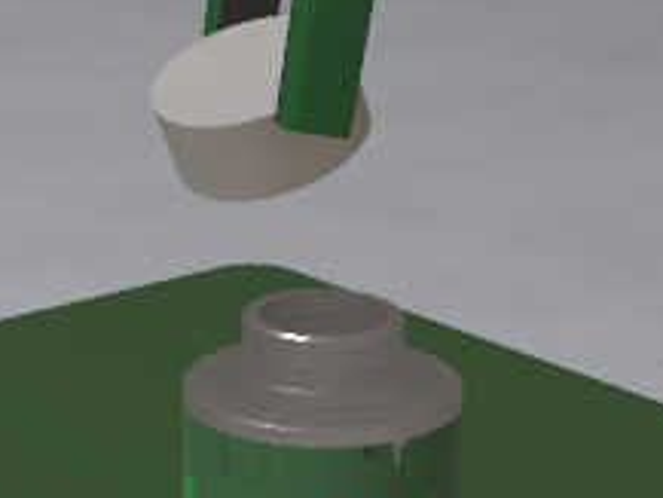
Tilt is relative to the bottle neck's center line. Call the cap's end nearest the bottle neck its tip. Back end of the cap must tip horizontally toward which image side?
Right
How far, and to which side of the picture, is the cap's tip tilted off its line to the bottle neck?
17.0° to the right
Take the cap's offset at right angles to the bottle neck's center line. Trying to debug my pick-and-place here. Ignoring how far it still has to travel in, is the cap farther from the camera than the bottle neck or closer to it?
Closer
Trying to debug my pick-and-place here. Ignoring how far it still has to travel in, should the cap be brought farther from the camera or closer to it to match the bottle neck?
Farther
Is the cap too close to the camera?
Yes.
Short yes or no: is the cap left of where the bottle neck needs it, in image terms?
Yes
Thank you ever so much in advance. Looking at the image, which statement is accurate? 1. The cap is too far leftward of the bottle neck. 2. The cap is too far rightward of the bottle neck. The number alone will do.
1
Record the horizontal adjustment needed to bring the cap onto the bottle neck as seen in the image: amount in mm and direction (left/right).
8.5 mm right
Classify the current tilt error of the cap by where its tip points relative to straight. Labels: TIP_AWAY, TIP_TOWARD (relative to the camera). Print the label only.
TIP_AWAY
